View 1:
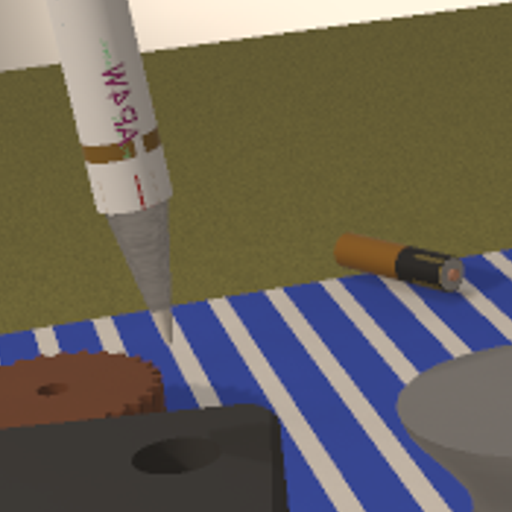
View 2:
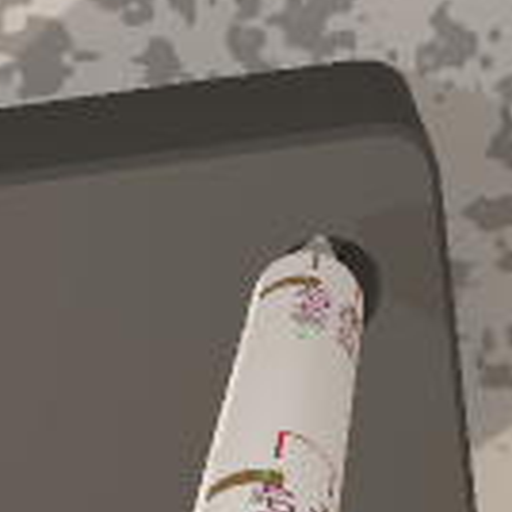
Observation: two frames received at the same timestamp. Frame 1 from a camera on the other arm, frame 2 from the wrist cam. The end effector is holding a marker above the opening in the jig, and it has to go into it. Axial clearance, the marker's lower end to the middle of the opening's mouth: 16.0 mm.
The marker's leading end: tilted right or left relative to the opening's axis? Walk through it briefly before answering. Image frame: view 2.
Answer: Leading end at (320, 239)
50 mm back along its center line: (293, 375)
If it were straight, that would be at (342, 369)
The difference has a component of 49.4 px left
At about 9.18 px/mm, that's 49.4 / 9.18 = 5.4 mm
Its rear end leans asin(5.4 / 50) = 6° that way, so its leading end points right
Final answer: Right
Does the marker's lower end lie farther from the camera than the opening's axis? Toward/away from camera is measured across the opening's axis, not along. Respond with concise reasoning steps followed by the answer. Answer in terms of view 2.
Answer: View 2: leading end at (320, 239), opening at (326, 290)
View 1: leading end at (168, 343), opening at (176, 455)
Let g be the gap along the axis, d the offset away from view 2's camera, and s the offset to the right in view 2
s ≈ 0.4 mm
In view 2 it looks -6.6 mm out along the axis: 0.31 g + 0.95 d = -6.6
In view 1 it looks 19.4 mm out along the axis: 0.92 g - 0.39 d - 0.02 s = 19.4
Solving: g = 15.9 mm, d = -12.2 mm
Final answer: No
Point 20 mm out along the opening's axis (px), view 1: (163, 345)
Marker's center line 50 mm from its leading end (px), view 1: (103, 68)
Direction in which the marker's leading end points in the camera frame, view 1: [0.19, 0.95, 0.25]
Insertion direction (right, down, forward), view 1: [0.09, 0.97, 0.24]
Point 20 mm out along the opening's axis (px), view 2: (334, 336)
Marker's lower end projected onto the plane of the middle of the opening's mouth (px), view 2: (315, 206)
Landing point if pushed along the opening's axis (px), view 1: (179, 428)
